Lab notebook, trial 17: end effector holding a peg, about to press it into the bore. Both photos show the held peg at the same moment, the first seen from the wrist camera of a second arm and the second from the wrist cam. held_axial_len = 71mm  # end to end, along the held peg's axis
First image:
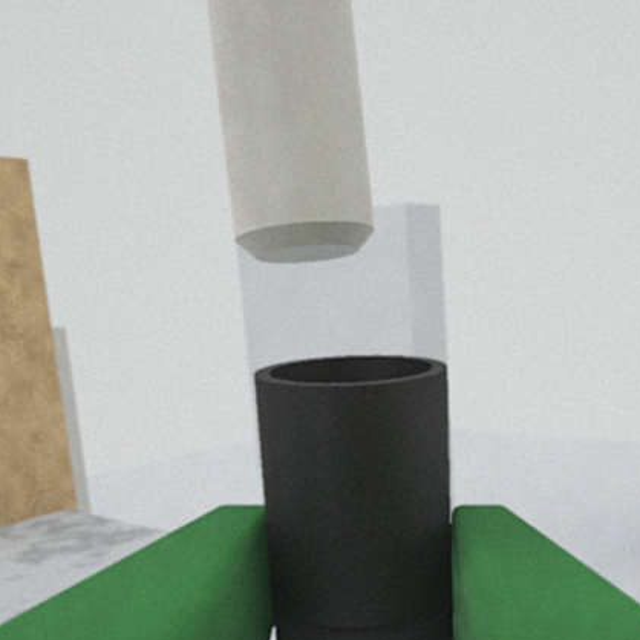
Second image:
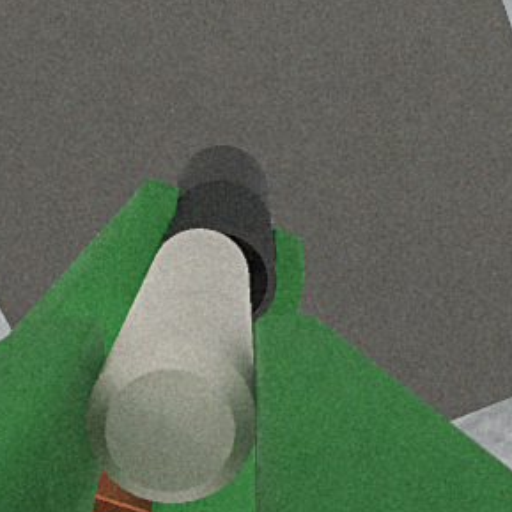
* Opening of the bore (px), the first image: [351, 368]
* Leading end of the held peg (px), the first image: [307, 254]
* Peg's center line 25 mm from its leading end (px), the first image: [281, 19]
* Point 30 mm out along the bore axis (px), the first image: [336, 69]
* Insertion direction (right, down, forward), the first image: [0.03, 0.96, 0.26]
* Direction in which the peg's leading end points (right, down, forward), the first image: [0.10, 0.99, 0.10]
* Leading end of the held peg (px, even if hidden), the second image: [200, 274]
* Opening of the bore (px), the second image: [217, 280]
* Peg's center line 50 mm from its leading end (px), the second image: [183, 363]
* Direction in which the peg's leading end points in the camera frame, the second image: [-0.03, -0.19, 0.98]
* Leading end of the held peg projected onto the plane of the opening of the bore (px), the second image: [203, 248]
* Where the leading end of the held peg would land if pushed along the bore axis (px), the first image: [314, 363]
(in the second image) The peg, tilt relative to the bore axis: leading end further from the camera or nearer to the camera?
Further
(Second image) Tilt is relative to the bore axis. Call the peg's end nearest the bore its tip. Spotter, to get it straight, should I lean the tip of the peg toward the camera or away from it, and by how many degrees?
Toward the camera, 10°
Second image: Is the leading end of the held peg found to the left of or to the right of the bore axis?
Left
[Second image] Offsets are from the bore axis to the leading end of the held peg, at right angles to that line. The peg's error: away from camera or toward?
Toward the camera.
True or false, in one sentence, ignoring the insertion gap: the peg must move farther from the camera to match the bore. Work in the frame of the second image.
True, it must move farther from the camera.
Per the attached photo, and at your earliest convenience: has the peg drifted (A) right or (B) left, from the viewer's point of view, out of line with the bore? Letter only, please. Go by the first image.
B
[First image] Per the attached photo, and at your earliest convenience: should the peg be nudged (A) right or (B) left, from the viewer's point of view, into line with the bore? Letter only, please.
A
